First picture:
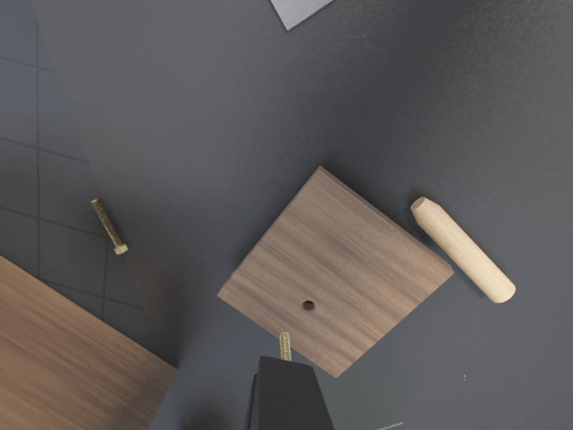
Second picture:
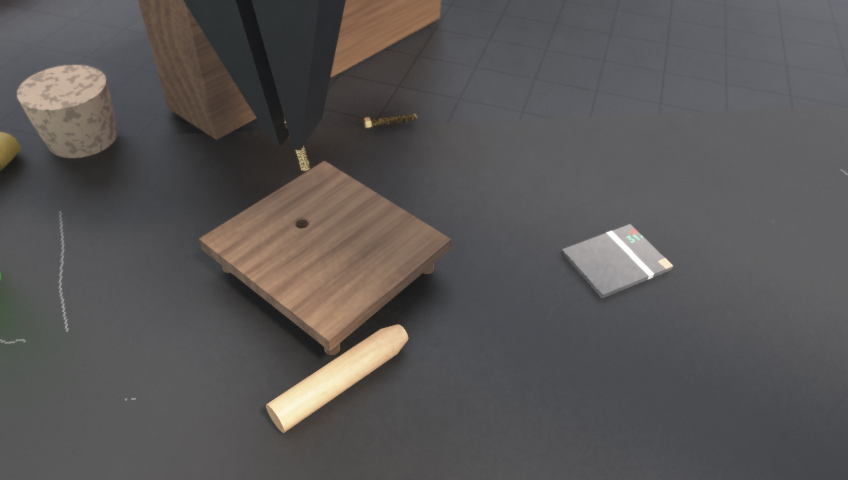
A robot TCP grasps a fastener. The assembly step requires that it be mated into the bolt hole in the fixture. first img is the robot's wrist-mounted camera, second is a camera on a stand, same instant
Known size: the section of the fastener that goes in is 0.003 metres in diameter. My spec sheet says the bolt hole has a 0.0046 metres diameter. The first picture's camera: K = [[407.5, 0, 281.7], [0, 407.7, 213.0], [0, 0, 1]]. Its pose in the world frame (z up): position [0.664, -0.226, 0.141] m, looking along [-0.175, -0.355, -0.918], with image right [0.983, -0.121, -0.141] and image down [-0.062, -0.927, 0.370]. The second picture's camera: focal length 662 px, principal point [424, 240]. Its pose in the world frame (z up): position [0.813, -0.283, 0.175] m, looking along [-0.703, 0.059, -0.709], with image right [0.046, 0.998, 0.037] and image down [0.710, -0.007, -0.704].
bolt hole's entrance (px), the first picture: [308, 306]
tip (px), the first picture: [284, 334]
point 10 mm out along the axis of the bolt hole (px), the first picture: [306, 323]
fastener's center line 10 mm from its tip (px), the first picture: [286, 358]
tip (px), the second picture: [305, 168]
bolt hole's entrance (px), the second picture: [301, 222]
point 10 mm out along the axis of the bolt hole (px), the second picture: [299, 201]
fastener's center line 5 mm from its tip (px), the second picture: [302, 158]
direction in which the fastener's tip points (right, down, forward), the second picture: [0.04, 0.56, 0.83]
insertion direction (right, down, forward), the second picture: [-0.04, 0.70, 0.71]
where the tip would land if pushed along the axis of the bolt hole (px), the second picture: [310, 210]
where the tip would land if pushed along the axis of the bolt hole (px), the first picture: [291, 301]
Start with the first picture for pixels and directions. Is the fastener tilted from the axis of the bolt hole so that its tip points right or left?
left
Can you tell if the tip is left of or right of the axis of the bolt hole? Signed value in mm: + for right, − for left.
-6.5
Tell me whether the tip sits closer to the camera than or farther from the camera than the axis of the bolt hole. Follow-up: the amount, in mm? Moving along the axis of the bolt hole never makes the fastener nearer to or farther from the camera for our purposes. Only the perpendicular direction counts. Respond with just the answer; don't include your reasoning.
0.9 mm closer
